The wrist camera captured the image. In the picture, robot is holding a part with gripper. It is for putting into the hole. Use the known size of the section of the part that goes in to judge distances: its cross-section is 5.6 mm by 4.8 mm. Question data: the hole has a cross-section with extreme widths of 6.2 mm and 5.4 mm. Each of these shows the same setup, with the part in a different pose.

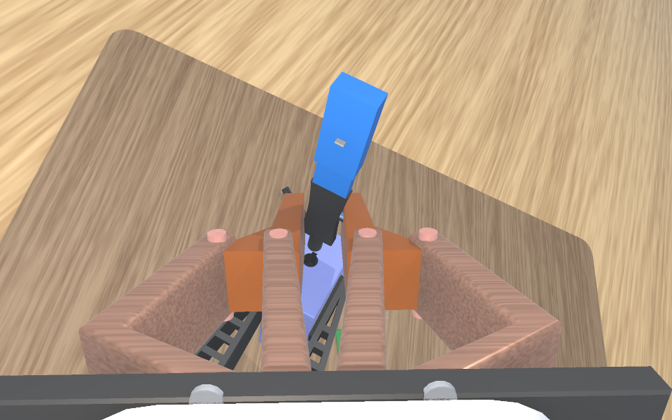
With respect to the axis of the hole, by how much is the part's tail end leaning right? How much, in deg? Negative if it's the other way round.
0
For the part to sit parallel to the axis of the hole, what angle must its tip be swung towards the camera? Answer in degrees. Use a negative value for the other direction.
0
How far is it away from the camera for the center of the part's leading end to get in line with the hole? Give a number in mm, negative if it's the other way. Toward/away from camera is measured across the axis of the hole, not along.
0.0
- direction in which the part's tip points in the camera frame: [-0.18, 0.57, 0.80]
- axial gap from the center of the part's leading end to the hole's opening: 10.0 mm

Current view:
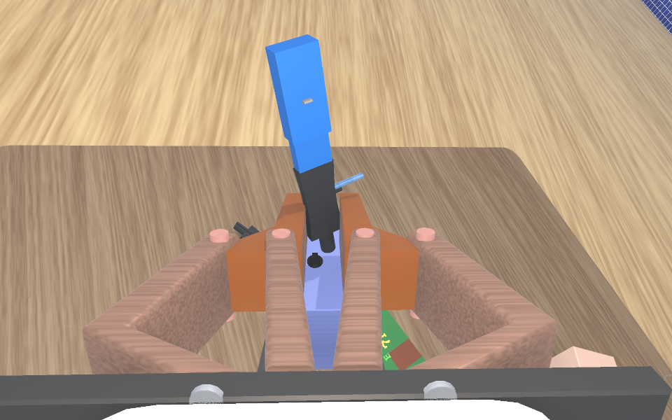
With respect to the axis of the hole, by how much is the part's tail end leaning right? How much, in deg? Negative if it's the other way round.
-8
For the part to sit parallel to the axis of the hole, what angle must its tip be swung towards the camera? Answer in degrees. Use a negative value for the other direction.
-12
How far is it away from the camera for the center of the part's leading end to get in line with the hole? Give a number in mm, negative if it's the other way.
-0.6
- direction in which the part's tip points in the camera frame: [0.12, 0.78, 0.61]
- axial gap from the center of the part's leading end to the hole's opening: 6.5 mm

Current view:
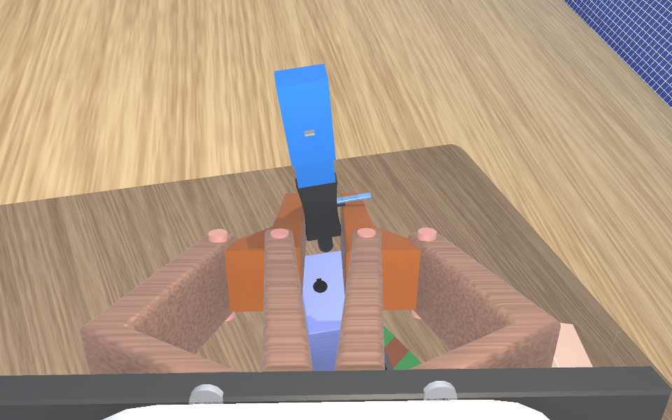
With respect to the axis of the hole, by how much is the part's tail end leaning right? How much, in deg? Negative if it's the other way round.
-5
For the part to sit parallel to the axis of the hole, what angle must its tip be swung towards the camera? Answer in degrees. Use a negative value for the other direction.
+1
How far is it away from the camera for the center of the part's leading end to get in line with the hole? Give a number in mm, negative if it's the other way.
+1.1
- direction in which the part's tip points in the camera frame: [0.07, 0.62, 0.78]
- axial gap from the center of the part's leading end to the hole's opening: 27.1 mm

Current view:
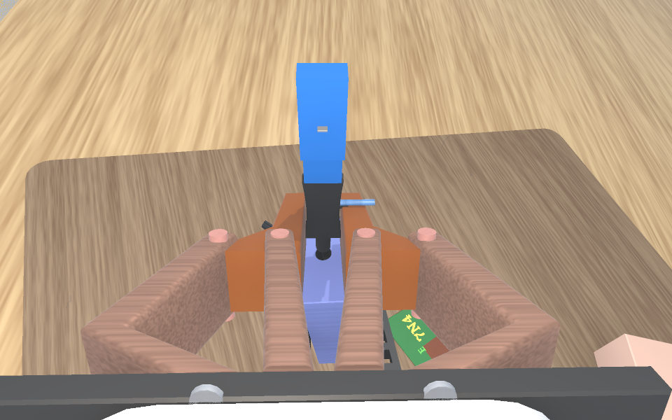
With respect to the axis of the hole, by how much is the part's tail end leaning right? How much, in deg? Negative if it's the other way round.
+7
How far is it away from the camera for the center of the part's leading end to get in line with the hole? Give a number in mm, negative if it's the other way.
-1.3
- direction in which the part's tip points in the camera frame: [-0.02, 0.64, 0.77]
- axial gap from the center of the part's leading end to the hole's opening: 1.9 mm
